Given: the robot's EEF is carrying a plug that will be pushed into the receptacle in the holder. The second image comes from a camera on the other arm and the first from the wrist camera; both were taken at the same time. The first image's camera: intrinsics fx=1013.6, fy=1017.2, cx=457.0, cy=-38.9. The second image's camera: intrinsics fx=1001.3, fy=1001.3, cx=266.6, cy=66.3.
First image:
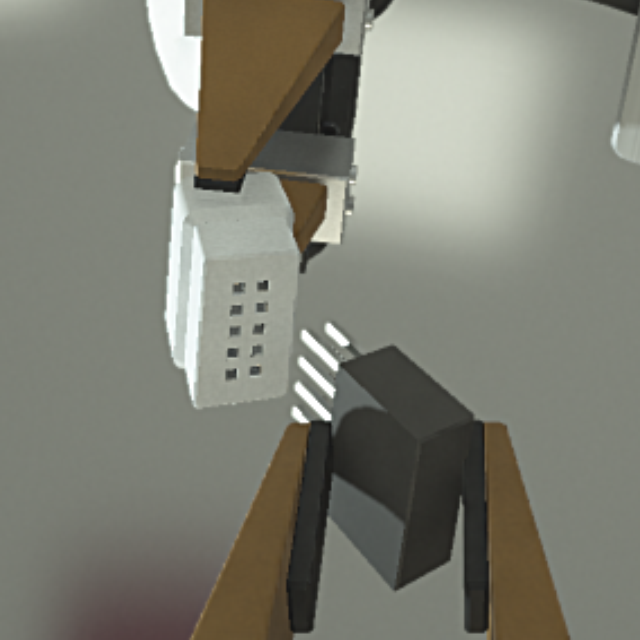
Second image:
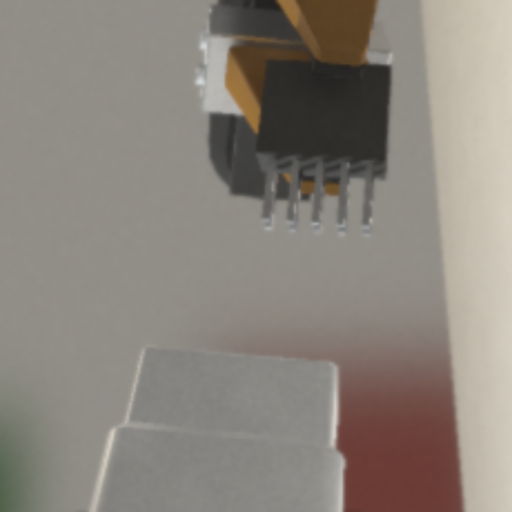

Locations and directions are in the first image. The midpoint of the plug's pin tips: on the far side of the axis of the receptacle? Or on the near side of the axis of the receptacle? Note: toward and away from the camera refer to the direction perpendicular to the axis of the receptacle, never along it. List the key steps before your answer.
The first image: tip at [312, 379], receptacle at [247, 330]
The second image: tip at [316, 227], receptacle at [242, 381]
Let g be the gap along the axis, d the offset away from the first image's camera, and s the offset to the right in the first image
s ≈ 5.9 mm
In the first image it looks 8.4 mm out along the axis: 0.59 g + 0.81 d - 0.03 s = 8.4
In the second image it looks 21.9 mm out along the axis: 0.88 g + 0.1 d + 0.46 s = 21.9
Solving: g = 22.5 mm, d = -5.8 mm
Answer: Near side
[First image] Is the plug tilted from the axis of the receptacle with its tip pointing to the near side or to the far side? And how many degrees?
Near side, 7°
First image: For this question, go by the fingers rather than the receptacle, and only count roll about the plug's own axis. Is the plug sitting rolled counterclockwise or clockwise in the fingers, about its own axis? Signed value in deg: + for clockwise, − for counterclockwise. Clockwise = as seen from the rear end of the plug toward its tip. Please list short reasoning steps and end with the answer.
Across its tip, its midline runs from [296, 385] to [327, 374]
Square in the fingers, that would run from [296, 388] to [327, 371]
So it's rolled about 10° clockwise
Answer: +10
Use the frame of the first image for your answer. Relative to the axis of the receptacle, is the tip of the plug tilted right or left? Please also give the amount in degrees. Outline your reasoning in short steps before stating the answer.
Tip at [312, 379]
20 mm back along its center line: [411, 478]
If it were straight, that would be at [356, 497]
The difference has a component of 59.1 px right
At about 9.52 px/mm, that's 59.1 / 9.52 = 6.2 mm
Its rear end leans asin(6.2 / 20) = 18° that way, so its tip points left
Answer: Left, 18°
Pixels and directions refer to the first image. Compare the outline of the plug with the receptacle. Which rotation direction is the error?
Clockwise
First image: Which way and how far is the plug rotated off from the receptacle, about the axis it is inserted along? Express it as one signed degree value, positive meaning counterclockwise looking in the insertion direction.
-2°
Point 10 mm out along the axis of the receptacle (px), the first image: [260, 374]
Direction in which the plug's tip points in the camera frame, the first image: [-0.65, -0.25, 0.72]
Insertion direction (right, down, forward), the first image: [-0.36, -0.26, 0.89]
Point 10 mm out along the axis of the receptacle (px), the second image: [252, 313]
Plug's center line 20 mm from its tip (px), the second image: [327, 99]
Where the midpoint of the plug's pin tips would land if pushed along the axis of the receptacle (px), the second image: [300, 372]
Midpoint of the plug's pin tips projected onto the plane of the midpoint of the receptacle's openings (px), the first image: [275, 282]
